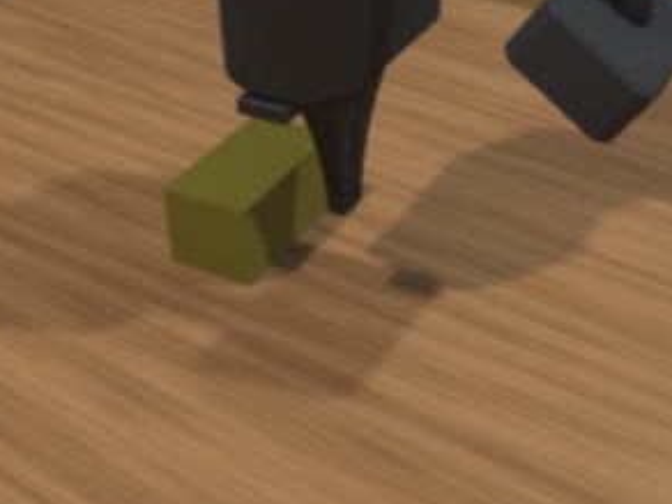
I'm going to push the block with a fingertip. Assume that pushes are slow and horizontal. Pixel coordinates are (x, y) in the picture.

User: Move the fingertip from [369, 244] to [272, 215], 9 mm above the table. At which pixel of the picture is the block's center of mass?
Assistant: [254, 195]

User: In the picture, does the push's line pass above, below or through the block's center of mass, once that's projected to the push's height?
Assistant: Through it

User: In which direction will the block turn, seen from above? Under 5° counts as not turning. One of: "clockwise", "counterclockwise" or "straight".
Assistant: straight
